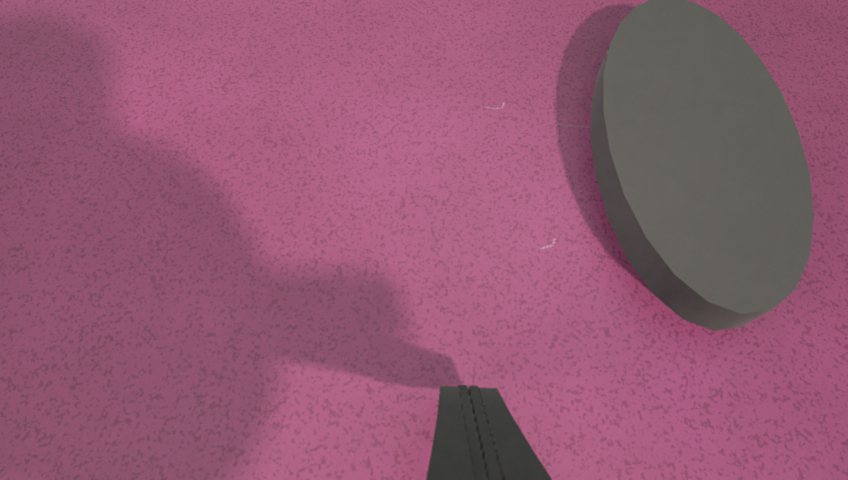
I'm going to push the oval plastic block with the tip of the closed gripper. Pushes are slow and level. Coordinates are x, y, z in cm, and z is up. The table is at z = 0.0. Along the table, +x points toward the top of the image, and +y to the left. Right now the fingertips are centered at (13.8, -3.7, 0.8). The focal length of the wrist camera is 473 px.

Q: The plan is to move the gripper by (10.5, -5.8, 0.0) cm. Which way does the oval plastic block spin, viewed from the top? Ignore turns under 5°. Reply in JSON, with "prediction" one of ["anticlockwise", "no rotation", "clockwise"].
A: {"prediction": "clockwise"}

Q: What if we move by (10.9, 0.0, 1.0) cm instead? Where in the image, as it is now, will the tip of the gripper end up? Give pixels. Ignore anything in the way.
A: (455, 52)
